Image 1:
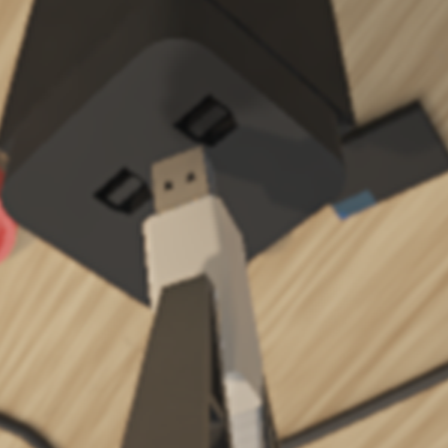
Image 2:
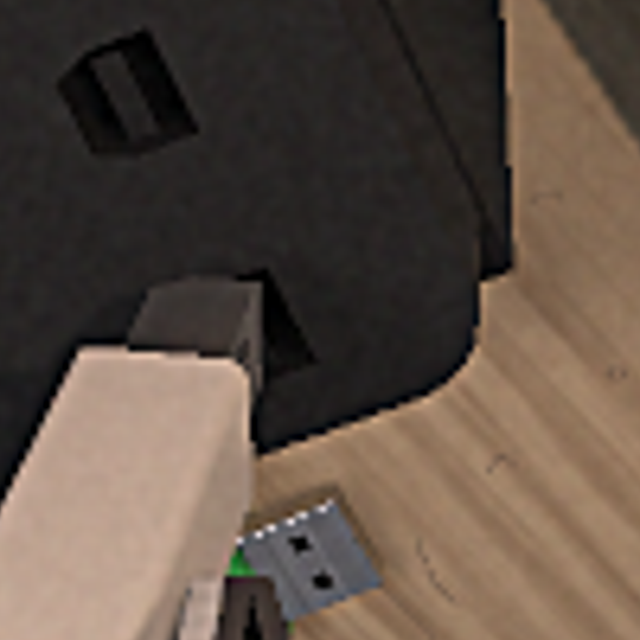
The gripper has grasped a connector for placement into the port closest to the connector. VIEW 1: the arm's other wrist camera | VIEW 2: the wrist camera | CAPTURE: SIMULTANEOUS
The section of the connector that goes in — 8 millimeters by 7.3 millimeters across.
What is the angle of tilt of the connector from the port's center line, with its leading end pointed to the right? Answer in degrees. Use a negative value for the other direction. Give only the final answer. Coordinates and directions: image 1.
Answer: -5.9

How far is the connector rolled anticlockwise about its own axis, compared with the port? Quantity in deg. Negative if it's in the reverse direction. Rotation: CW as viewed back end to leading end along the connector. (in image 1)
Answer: -23.5

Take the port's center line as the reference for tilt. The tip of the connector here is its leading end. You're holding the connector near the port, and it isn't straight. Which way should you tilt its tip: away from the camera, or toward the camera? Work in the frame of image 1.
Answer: away

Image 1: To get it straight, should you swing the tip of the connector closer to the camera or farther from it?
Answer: farther

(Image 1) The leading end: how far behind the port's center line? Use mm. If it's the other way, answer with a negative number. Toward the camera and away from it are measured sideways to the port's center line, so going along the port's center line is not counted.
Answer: 3.4

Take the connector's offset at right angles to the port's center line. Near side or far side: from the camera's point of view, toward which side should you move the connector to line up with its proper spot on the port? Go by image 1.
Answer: Near side

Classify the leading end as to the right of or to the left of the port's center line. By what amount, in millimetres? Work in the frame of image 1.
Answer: 3.3 mm left

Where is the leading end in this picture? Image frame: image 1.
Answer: (185, 170)

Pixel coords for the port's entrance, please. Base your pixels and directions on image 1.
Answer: (208, 123)

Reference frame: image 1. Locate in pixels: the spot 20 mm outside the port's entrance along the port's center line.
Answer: (208, 208)

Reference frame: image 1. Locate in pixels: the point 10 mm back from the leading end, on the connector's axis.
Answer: (192, 218)

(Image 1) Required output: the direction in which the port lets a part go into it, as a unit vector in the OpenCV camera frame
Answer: [-0.06, -0.76, 0.65]

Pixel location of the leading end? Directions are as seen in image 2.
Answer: (206, 327)

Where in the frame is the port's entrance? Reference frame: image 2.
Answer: (243, 333)

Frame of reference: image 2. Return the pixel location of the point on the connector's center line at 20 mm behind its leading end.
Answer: (135, 496)

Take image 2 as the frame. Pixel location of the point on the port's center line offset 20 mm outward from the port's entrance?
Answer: (219, 482)

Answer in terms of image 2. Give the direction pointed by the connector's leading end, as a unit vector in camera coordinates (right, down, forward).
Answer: [0.15, -0.34, 0.93]

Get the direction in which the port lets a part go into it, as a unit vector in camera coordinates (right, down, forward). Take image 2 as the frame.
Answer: [0.02, -0.29, 0.96]

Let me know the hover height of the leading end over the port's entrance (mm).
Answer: 7.3

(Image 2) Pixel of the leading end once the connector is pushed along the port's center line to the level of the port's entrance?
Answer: (216, 277)

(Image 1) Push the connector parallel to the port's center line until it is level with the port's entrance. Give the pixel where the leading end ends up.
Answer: (186, 141)
